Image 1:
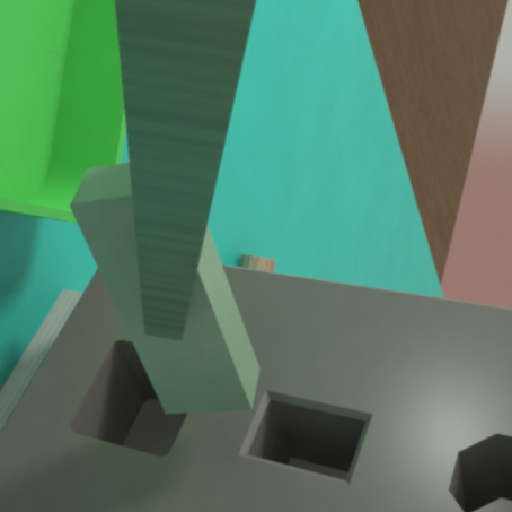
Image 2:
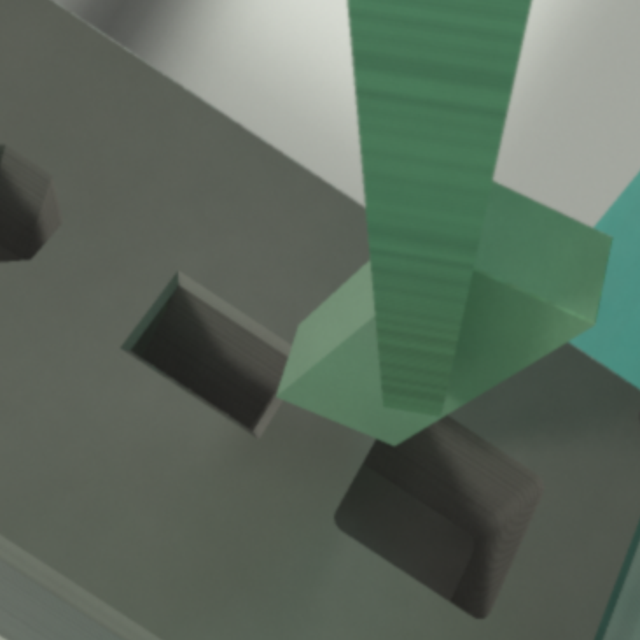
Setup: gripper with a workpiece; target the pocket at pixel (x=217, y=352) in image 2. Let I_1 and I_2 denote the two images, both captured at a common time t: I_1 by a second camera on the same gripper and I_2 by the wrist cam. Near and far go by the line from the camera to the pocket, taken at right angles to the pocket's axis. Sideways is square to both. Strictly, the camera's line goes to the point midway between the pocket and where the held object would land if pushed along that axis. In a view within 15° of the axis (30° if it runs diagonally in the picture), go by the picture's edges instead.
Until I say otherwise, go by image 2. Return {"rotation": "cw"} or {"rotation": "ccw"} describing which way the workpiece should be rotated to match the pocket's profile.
{"rotation": "cw"}
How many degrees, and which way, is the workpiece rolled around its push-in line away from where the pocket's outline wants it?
15° counterclockwise.
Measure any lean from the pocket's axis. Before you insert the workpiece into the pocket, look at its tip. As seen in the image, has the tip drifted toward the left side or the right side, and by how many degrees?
The left side, 6 degrees
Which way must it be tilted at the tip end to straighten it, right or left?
right
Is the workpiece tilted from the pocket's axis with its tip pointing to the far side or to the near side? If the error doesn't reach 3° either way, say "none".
far side
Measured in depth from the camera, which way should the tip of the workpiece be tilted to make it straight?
Toward the camera
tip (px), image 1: (213, 391)
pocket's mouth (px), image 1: (305, 434)
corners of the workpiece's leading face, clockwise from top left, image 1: (177, 374), (260, 369), (252, 411), (166, 414)
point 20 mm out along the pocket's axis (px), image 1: (285, 375)
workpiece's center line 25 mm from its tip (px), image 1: (174, 299)
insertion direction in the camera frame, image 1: [0.29, 0.69, 0.66]
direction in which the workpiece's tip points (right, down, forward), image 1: [0.33, 0.78, 0.53]
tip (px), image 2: (345, 385)
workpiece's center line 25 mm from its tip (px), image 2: (423, 328)
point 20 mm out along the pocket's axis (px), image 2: (259, 282)
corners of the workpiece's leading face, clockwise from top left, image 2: (298, 325), (413, 374), (394, 446), (275, 397)
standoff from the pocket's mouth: 9.7 mm
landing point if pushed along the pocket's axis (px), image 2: (322, 415)
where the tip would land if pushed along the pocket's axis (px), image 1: (224, 418)
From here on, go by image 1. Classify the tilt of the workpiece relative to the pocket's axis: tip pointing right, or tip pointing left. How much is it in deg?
0°
